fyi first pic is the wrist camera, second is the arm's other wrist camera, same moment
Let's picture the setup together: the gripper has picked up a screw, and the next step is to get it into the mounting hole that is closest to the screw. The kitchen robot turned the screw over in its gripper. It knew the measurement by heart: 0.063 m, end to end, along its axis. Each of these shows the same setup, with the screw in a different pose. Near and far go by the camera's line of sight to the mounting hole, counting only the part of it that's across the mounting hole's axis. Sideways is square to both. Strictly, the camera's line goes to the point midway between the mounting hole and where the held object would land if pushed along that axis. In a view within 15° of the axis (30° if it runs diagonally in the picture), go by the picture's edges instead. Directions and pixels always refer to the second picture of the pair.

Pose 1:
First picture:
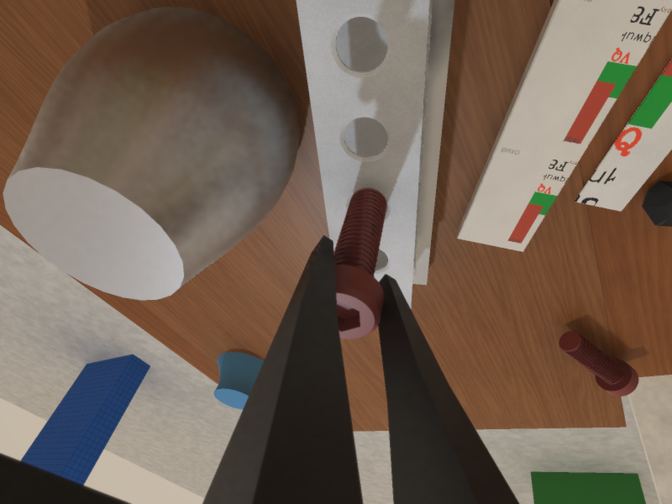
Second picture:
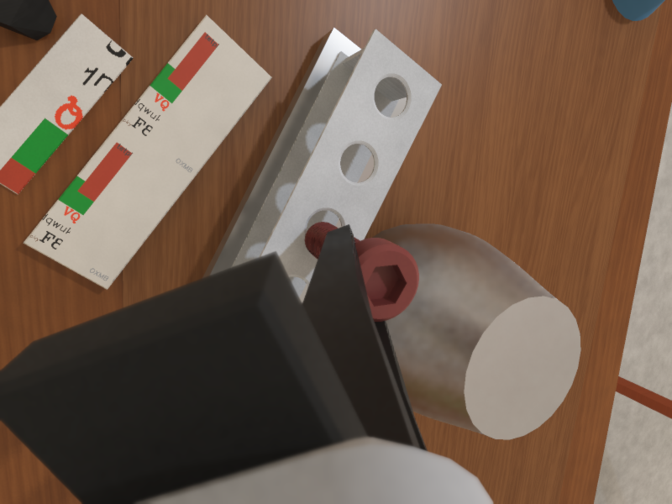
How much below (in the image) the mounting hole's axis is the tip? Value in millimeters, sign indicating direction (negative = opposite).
4.5
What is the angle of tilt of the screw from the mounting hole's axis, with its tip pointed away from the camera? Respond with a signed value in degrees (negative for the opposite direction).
1
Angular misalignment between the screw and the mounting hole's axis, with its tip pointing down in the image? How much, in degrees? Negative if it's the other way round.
-4
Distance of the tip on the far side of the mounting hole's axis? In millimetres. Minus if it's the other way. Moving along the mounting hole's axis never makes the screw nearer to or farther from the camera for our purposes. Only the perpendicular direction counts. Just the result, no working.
-1.1
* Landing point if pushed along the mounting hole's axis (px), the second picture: (319, 238)

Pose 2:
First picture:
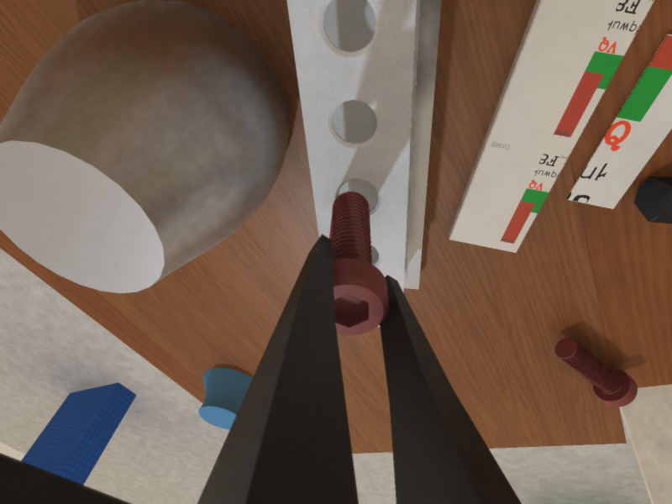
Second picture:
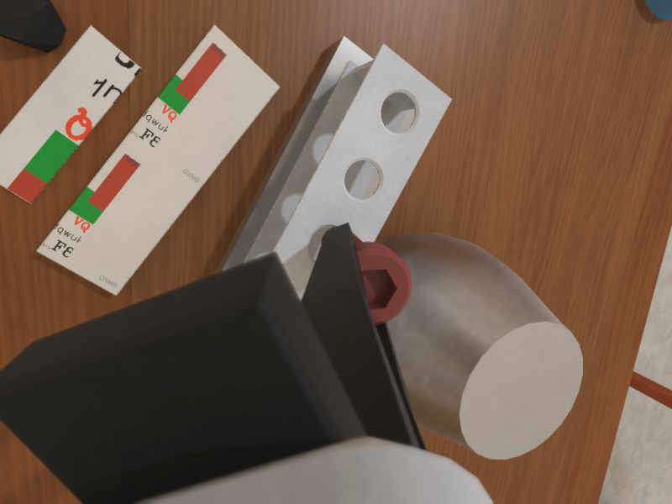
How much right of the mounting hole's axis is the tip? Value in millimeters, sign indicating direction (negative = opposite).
4.3
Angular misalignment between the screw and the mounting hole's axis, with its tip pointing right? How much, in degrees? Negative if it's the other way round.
10
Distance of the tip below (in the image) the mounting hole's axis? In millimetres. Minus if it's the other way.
-1.5
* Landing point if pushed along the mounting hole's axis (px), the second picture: (337, 242)

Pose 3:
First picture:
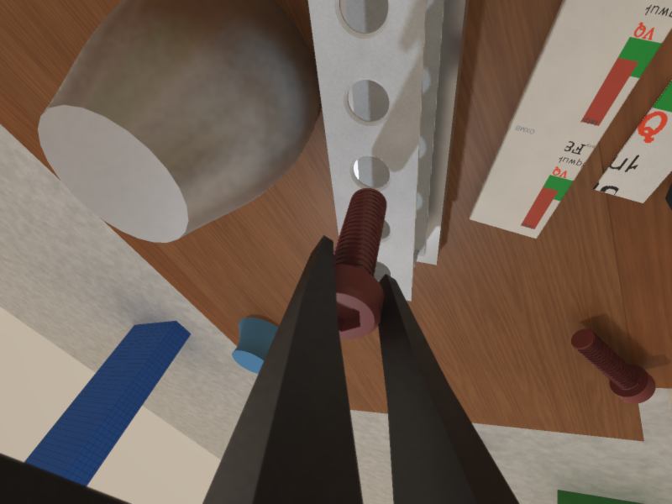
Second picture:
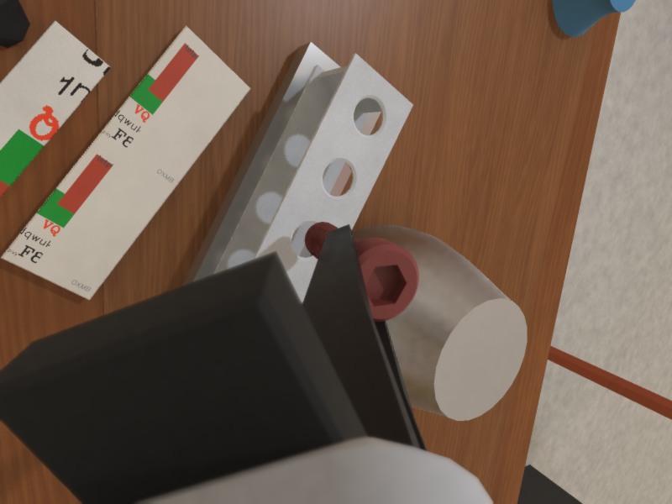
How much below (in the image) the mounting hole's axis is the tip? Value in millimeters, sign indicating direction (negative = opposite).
-3.2
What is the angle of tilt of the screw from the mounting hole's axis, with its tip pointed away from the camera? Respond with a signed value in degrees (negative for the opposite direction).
9
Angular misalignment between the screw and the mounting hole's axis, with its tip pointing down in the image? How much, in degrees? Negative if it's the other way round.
-5
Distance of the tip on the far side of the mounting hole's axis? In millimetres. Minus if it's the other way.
-3.8
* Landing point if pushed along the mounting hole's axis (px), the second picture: (305, 231)
